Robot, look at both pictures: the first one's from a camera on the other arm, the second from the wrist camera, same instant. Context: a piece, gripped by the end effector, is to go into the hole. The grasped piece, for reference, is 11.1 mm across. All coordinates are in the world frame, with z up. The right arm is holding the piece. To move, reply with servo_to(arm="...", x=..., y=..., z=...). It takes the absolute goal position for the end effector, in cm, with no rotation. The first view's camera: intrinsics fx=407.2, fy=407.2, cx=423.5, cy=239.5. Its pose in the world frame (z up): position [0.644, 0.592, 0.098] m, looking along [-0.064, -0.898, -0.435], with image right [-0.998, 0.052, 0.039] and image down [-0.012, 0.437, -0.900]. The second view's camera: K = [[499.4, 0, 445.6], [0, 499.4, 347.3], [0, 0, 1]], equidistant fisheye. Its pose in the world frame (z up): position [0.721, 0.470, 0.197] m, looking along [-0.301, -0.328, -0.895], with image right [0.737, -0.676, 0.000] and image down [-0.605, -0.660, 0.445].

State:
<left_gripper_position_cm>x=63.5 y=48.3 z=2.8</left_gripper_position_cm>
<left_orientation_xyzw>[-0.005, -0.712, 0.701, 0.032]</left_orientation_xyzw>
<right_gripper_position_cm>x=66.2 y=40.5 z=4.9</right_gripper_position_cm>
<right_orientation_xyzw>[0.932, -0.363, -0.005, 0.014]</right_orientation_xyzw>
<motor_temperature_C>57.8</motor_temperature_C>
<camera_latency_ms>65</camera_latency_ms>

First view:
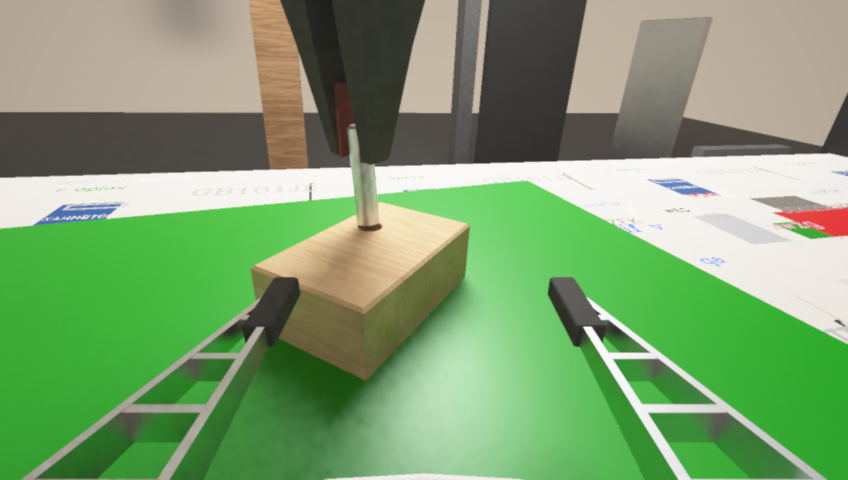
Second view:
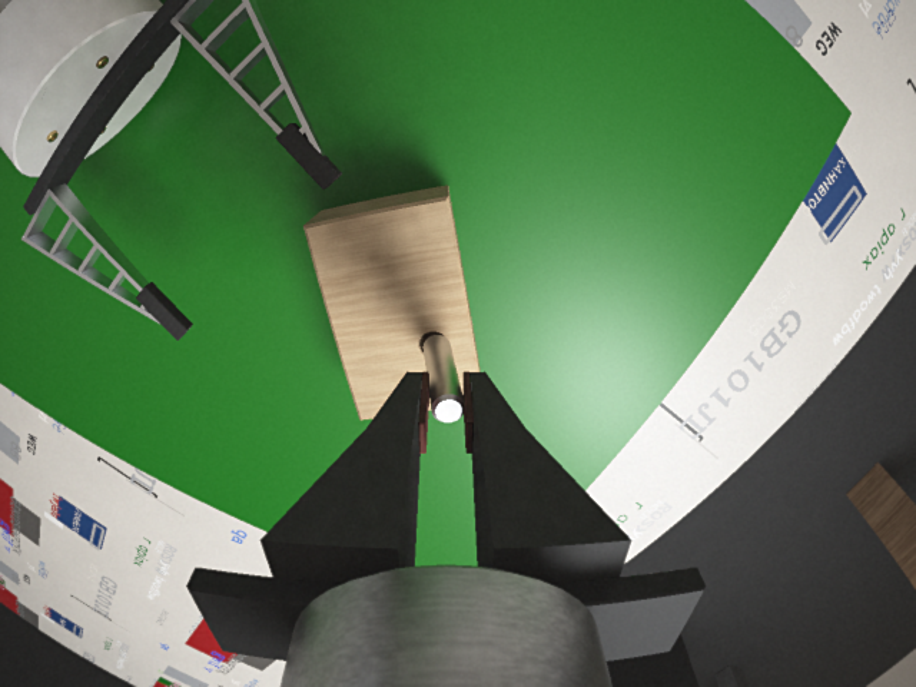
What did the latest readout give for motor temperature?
57.8 C
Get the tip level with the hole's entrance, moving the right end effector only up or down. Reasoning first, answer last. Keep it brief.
Now at x=66.2 y=40.5 z=4.9
Move by x=0.0 y=0.0 z=-0.1
x: 66.2 + 0.0 = 66.2
y: 40.5 + 0.0 = 40.5
z: 4.9 - 0.1 = 4.8
Answer: servo_to(arm="right", x=66.2, y=40.5, z=4.8)
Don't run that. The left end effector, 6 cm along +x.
servo_to(arm="left", x=69.5, y=48.3, z=2.8)
